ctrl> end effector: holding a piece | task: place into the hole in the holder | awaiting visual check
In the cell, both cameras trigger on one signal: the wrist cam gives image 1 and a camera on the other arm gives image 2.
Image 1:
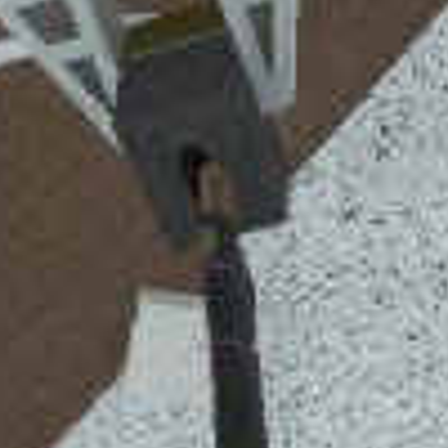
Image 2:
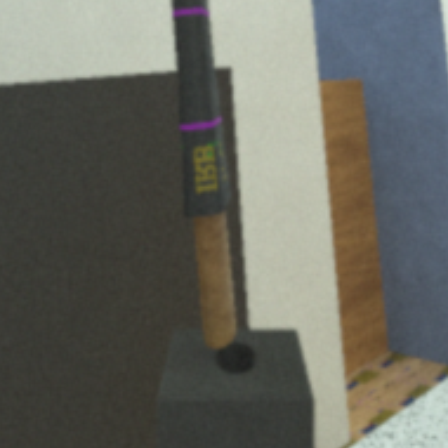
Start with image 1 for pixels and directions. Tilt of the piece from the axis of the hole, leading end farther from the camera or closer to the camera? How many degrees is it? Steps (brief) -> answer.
If it were straight, the piece would be seen about 36° from end-on
It's seen about 33° from end-on
Its rear end leans 36 - 33 = 3° closer to the camera, so its leading end points farther from the camera
Answer: 3° farther
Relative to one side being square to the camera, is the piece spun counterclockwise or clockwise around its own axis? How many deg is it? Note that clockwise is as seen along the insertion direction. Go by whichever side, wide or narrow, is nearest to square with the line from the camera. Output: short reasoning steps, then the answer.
Across its leading end, its midline runs from (204, 194) to (230, 187)
Square to the camera, that would run from (203, 192) to (231, 189)
So it's rolled about 11° counterclockwise
Answer: 11° counterclockwise
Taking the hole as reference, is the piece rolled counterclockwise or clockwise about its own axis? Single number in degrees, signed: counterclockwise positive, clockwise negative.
-4
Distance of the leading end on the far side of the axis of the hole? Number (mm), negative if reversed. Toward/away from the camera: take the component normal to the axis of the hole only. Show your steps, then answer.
Image 1: leading end at (217, 190), hole at (201, 177)
Image 2: leading end at (220, 334), hole at (235, 357)
Let g be the gap along the axis, d the offset away from image 1's camera, and s the offset to the right in image 1
s ≈ 2.0 mm
In image 1 it looks 1.4 mm out along the axis: 0.58 g + 0.82 d - 0.01 s = 1.4
In image 2 it looks 2.1 mm out along the axis: 0.95 g + 0.29 d + 0.13 s = 2.1
Solving: g = 1.8 mm, d = 0.5 mm
Answer: 0.5
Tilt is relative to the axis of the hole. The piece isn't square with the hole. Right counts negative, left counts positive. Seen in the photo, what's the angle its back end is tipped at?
-5°
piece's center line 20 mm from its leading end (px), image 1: (227, 291)
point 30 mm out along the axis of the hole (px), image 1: (189, 343)
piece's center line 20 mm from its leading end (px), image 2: (203, 146)
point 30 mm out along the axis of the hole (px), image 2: (235, 72)
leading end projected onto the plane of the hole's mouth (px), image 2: (220, 353)
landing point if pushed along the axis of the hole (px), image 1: (217, 181)
